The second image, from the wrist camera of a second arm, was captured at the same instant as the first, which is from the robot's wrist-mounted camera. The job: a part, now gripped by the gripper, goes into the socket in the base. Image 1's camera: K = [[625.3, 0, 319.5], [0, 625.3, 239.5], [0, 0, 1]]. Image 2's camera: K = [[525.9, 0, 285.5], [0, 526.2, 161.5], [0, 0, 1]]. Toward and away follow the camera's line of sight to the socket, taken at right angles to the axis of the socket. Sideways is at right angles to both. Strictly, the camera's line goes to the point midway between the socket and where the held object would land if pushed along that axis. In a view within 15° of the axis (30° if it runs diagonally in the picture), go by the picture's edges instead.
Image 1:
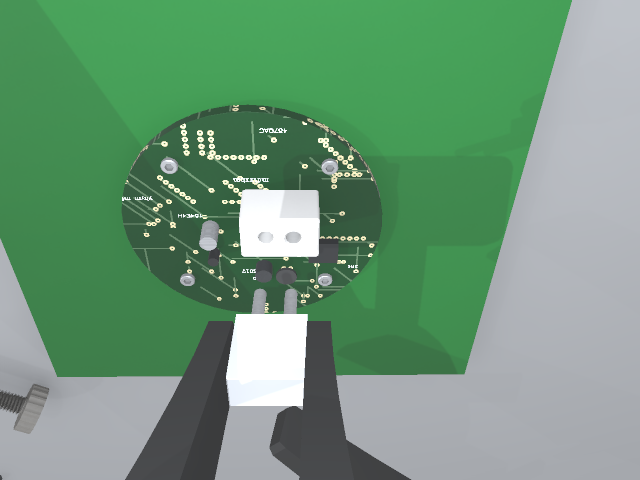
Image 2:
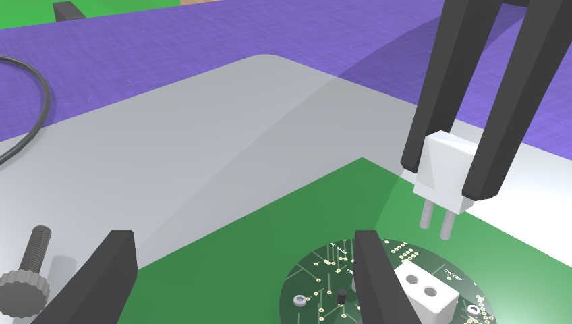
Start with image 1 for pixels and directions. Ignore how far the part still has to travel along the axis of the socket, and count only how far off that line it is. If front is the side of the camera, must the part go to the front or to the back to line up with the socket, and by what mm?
To the back, 1.4 mm.

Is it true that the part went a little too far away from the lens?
No

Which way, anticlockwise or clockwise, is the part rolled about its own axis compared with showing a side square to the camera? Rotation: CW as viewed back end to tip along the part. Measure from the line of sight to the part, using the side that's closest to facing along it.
anticlockwise

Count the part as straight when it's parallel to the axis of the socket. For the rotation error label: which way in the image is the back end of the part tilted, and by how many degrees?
Left, 2°

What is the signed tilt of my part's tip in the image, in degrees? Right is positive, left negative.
2°

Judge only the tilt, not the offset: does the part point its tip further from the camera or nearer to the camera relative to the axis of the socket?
further

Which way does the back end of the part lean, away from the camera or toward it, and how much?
Toward the camera, 6 degrees.
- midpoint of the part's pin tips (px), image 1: (275, 293)
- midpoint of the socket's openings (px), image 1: (279, 238)
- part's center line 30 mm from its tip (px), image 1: (267, 381)
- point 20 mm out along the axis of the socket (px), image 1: (278, 288)
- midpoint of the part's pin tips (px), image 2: (434, 231)
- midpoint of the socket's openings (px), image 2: (421, 284)
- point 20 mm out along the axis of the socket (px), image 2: (431, 241)
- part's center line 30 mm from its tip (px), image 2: (454, 152)
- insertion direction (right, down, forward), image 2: [-0.03, 0.85, 0.53]
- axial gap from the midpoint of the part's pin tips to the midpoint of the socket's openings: 23.3 mm
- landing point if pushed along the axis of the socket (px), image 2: (422, 282)
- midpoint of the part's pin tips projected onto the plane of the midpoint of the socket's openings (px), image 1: (277, 235)

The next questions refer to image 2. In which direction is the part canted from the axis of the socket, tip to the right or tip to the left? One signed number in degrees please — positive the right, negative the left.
-1

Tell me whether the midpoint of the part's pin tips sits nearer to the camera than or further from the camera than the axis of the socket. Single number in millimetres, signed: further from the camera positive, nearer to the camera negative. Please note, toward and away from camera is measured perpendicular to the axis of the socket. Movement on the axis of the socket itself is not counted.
1.5

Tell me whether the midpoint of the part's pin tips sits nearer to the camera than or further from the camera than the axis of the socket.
further
